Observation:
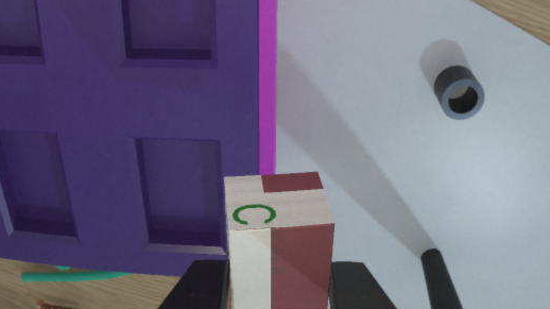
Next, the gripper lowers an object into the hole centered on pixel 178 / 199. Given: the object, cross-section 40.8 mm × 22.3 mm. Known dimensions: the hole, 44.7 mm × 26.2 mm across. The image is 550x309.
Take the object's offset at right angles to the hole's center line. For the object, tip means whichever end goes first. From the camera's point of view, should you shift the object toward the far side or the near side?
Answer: The far side

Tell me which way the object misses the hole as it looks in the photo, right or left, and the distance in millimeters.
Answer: Right, 28.1 millimeters

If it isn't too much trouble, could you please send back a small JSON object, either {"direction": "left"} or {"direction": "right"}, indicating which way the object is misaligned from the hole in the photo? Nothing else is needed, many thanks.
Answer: {"direction": "right"}

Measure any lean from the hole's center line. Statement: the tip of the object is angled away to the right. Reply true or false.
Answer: false
